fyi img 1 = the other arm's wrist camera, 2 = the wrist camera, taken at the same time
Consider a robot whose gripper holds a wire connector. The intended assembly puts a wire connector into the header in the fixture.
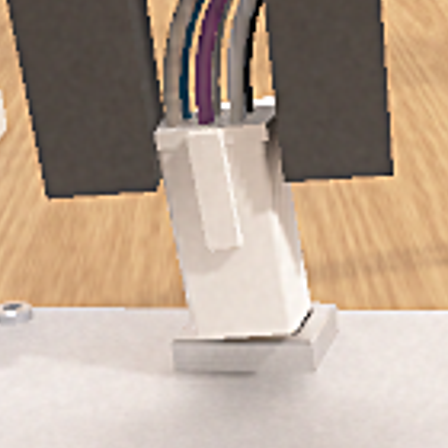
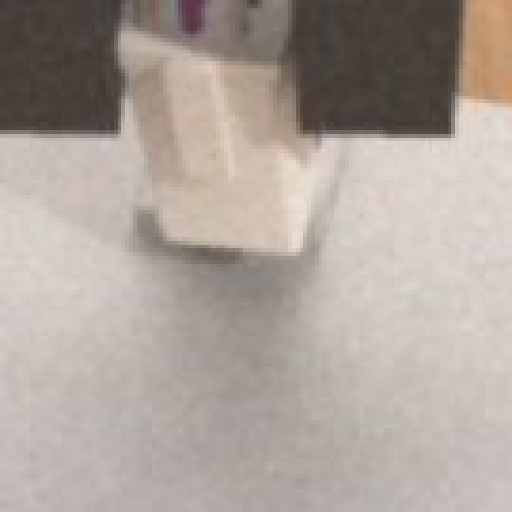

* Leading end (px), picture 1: (253,323)
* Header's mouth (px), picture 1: (255,320)
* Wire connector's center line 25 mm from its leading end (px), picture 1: (219,136)
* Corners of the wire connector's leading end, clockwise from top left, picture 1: (213,314), (312,307), (295,334), (192,341)
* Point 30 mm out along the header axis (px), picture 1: (233,101)
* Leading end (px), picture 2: (242,207)
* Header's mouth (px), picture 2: (244,161)
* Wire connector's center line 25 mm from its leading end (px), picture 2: (209,29)
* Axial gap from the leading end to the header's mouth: 2.2 mm
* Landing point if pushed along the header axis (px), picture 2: (243,220)
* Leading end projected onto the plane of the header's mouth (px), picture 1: (255,339)
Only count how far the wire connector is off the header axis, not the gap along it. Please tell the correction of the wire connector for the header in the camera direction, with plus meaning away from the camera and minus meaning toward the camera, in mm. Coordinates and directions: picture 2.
+7.8 mm
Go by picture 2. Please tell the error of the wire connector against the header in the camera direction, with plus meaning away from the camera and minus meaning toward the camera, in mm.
-7.8 mm
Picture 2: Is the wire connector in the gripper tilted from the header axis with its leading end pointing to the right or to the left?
Right
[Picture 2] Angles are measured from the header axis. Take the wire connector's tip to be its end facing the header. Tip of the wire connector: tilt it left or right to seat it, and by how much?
Left by 4.3°
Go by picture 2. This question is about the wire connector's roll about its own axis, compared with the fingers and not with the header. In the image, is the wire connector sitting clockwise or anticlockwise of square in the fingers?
clockwise
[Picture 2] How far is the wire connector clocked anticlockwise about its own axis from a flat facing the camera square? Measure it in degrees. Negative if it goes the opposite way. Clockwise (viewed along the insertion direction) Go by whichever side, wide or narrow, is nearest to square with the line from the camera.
-22.0
